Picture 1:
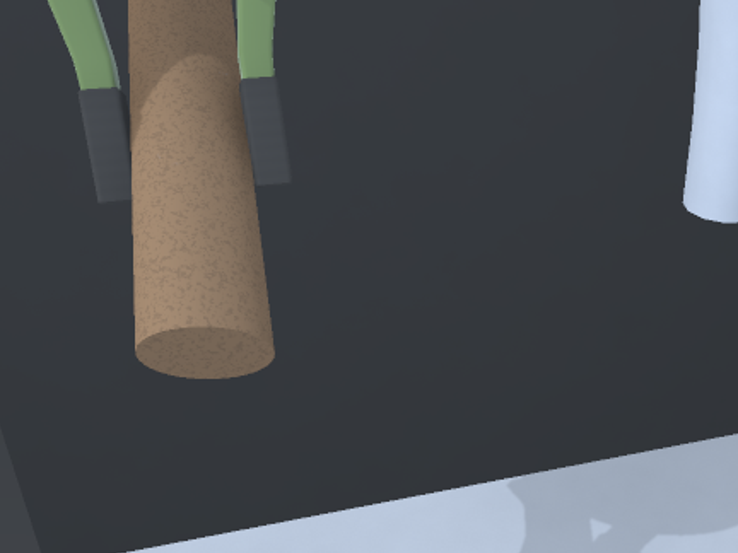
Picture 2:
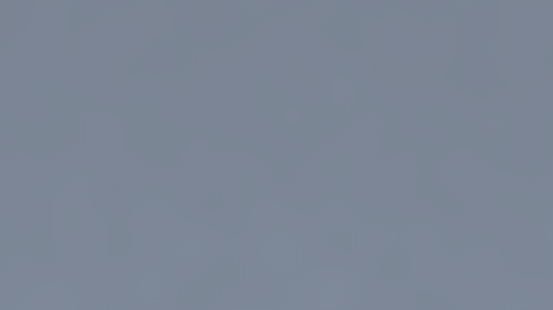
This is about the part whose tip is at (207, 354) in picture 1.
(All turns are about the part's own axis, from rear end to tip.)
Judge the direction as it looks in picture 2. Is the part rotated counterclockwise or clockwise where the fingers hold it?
Counterclockwise
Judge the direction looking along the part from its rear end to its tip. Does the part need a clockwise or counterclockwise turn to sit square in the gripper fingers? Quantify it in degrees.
Clockwise, 27.3°
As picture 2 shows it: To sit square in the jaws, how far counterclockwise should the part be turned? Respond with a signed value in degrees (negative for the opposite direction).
-27.3
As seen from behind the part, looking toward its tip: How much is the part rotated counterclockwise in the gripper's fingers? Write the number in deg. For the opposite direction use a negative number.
27.3
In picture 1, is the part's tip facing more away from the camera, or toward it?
Toward
